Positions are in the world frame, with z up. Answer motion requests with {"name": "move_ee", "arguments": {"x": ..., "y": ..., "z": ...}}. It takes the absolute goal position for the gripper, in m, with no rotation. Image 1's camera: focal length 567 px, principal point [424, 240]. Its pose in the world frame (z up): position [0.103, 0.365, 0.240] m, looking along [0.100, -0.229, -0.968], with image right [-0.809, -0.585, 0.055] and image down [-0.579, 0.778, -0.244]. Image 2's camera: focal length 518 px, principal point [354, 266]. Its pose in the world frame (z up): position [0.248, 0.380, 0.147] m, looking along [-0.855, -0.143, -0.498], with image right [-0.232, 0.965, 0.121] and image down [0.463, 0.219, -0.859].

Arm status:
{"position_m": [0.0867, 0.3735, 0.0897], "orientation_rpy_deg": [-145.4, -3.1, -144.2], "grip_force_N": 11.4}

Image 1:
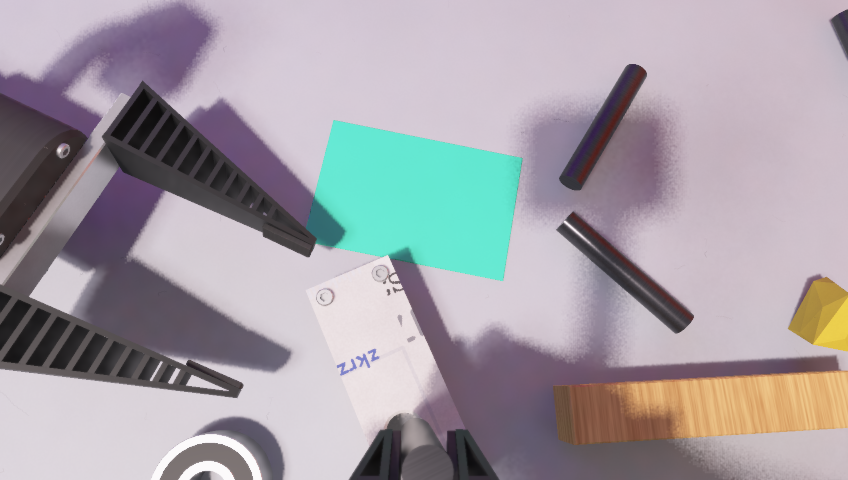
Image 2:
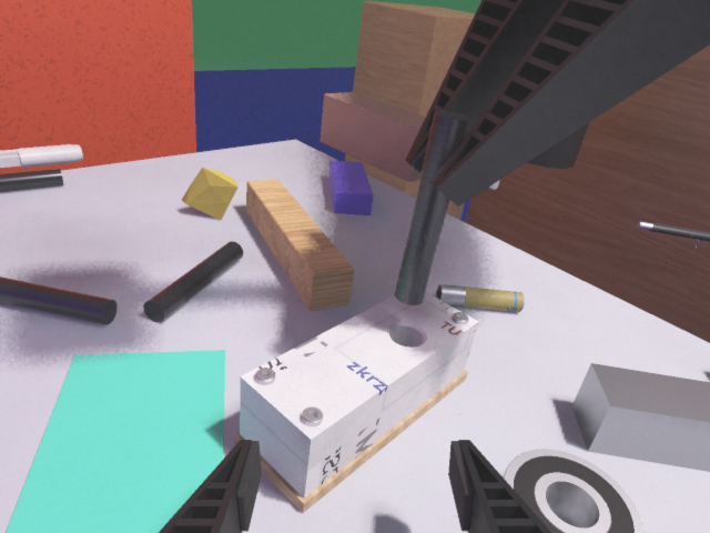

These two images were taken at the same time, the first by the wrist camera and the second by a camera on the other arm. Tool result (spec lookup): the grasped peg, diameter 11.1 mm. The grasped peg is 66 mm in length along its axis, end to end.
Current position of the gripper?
[0.0867, 0.3735, 0.0897]
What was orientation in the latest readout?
[-145.4, -3.1, -144.2]
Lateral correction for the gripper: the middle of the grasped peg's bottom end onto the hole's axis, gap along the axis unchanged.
{"name": "move_ee", "arguments": {"x": 0.0894, "y": 0.3756, "z": 0.0897}}
